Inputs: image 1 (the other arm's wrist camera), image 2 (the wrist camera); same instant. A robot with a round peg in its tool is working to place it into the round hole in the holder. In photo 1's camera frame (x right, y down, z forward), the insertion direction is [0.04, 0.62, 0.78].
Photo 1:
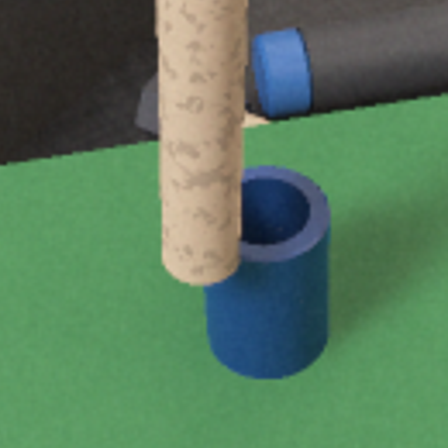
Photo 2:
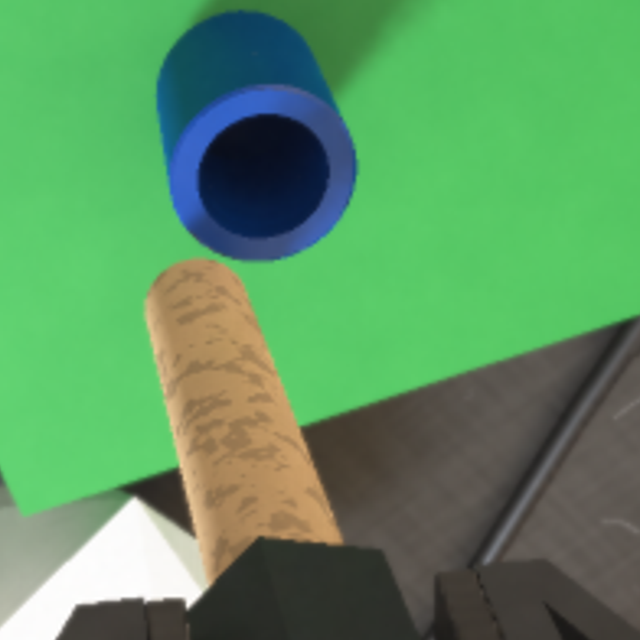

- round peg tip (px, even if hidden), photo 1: (201, 262)
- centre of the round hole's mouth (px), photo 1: (264, 211)
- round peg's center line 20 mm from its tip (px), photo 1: (201, 145)
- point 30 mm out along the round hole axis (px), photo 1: (258, 35)
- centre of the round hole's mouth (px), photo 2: (263, 177)
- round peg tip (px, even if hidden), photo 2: (194, 302)
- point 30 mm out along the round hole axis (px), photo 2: (305, 318)
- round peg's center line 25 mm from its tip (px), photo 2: (231, 421)
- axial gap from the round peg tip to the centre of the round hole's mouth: 2.0 mm
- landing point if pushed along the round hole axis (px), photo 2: (193, 293)
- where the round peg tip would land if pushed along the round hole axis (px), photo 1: (201, 272)

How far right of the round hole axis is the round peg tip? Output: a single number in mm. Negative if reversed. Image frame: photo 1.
-8.5

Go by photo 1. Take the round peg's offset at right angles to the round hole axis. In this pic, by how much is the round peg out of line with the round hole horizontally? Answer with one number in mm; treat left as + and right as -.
+8.5 mm

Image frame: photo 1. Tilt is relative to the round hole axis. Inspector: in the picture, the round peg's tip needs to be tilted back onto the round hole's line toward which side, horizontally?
Right

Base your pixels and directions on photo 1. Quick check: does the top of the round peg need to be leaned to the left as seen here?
Yes.

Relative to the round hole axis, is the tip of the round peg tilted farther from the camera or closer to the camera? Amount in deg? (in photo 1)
1.7° closer

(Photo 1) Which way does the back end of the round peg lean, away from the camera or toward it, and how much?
Away from the camera, 1.7 degrees.

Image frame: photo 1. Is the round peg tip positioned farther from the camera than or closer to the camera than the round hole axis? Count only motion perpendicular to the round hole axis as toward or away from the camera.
closer
